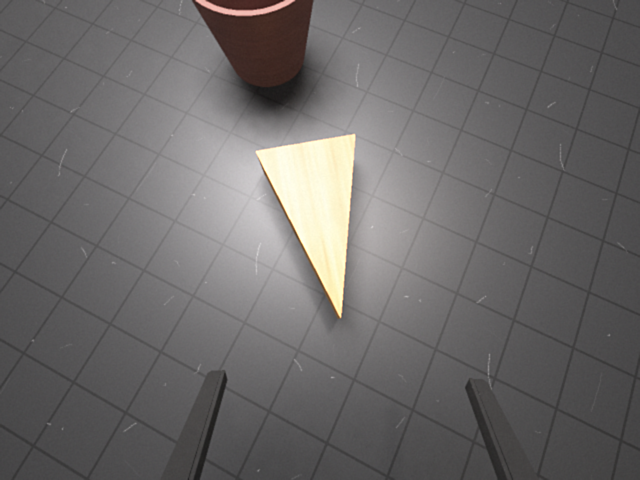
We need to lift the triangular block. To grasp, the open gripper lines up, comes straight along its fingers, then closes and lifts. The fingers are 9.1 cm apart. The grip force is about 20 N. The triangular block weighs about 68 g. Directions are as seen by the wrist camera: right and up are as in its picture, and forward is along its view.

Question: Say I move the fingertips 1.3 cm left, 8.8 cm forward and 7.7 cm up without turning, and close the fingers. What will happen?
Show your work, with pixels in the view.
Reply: Open fingertips: (245, 200) and (384, 204)
Their height above the table: 1.9 cm
Way in: clear.
The fingers overlap it by 2.2 cm from their tips.
Width at the pads: 4.5 cm
Once gripped, the pads press on it about 15° from head-on.
Weight: about 68 g
Center of mass: (316, 204)
The pads can hold that.
Answer: It's held firmly, and lifts cleanly.

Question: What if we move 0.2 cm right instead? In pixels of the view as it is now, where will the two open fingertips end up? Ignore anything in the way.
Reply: (231, 374) and (471, 382)

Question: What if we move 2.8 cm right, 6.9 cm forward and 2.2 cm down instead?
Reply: (306, 362) and (460, 367)
